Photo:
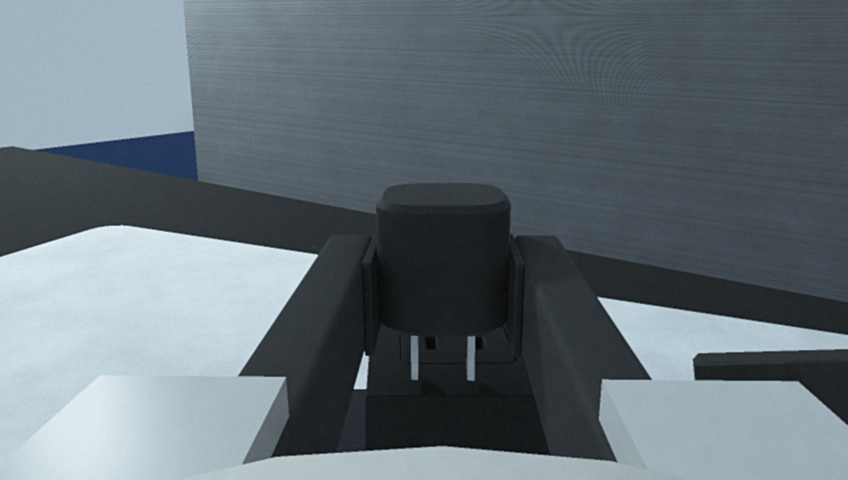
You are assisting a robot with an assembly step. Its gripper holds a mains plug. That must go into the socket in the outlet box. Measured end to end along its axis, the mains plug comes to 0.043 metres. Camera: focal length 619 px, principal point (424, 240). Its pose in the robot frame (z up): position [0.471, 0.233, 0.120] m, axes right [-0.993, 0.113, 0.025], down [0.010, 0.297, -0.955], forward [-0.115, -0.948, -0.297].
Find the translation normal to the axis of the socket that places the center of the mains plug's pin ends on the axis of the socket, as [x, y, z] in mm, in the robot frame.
[-6.2, -19.7, 0.0]
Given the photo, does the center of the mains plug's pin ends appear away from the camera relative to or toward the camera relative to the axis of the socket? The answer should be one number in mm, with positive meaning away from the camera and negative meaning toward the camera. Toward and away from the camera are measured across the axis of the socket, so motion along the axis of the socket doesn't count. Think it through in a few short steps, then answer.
Tip at (442, 374), socket at (455, 342)
Gap along the axis ≈ 1.7 mm
Pushed straight in, it lands at (442, 381)
Its miss has a component of 39.7 px toward the camera
Scale that way ≈ 1.94 px/mm
Offset = 39.7 / 1.94 = 20.5 mm
Answer: -20.5
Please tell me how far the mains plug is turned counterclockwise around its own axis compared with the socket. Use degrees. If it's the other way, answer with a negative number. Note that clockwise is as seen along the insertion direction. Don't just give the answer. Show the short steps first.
Across its tip, its midline runs from (412, 374) to (473, 375)
Matched to the socket, that would run from (412, 375) to (473, 373)
So it's rolled about 5° clockwise
Answer: -5
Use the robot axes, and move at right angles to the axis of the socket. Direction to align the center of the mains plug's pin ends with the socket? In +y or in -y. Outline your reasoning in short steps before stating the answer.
Move right ≈ 2.7 mm, along [-0.99, 0.17, 0.00]
Move away from the camera ≈ 20.4 mm, along [-0.17, -0.99, 0.00]
y: 2.7 × 0.17 + 20.4 × -0.99 = -19.7 mm
Answer: -y
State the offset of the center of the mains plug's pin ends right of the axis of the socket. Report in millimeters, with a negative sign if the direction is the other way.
-2.7
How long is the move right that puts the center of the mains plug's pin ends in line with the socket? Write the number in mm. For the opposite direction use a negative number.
2.7
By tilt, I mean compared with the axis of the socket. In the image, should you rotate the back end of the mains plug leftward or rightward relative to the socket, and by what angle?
Rightward, 2°
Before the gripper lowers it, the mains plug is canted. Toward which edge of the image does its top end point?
Left
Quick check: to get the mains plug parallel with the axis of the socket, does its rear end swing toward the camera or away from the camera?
toward
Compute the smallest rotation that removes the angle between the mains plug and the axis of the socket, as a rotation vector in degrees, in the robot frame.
[-2, -2, 0]
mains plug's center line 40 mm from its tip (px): (443, 205)
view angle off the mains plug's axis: 62°
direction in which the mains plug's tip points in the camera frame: [0.01, 0.96, 0.27]
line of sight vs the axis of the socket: 63°
